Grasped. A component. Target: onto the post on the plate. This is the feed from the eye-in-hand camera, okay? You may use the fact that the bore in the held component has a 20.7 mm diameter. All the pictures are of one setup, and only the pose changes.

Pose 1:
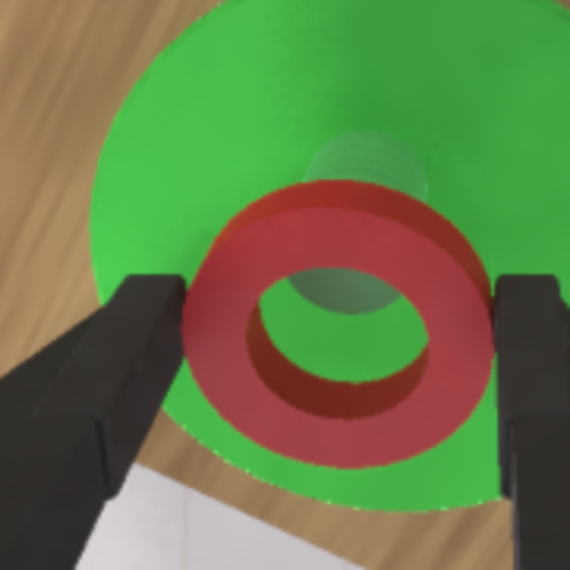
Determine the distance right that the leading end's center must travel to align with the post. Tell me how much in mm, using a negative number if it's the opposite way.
-1.5
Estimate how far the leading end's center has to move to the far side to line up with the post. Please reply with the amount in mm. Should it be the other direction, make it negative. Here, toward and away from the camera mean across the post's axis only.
-4.4
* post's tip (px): [349, 253]

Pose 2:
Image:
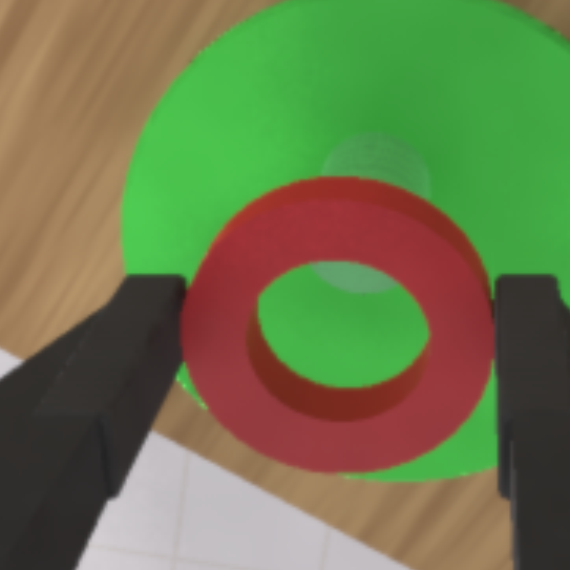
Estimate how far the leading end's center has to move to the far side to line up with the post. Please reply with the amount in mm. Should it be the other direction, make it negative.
1.2
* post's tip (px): [362, 238]

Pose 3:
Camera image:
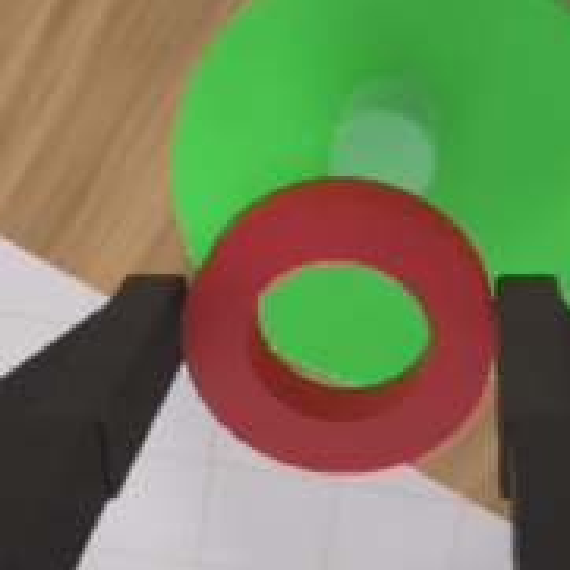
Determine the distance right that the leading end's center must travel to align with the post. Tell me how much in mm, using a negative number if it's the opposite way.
0.0
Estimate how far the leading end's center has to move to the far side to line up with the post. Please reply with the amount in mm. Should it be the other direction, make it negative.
0.0
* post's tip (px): [381, 161]

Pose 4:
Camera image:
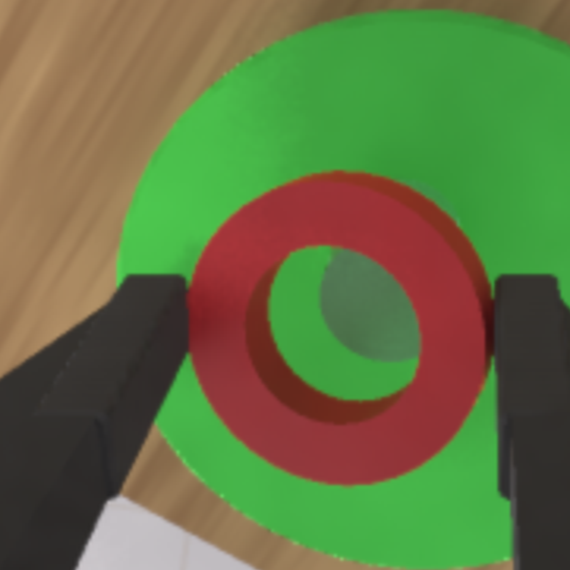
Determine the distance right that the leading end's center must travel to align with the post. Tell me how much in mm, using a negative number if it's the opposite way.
4.1
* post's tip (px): [389, 299]

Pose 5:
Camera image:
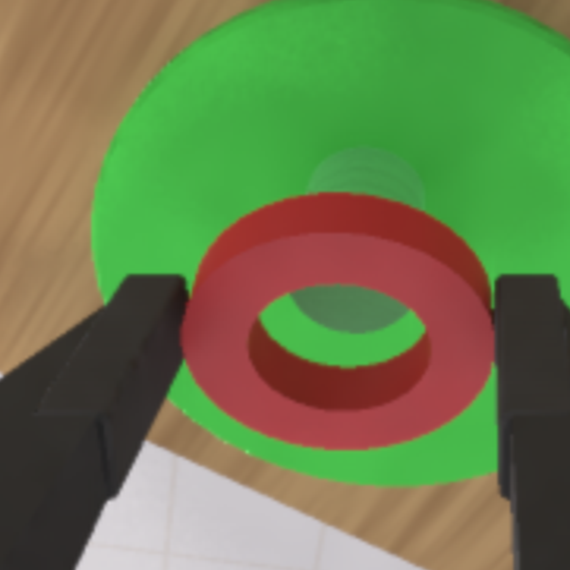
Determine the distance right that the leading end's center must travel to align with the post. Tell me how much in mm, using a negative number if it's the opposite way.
0.5
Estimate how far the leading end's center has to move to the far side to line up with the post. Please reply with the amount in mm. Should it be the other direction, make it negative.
2.6
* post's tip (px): [353, 279]
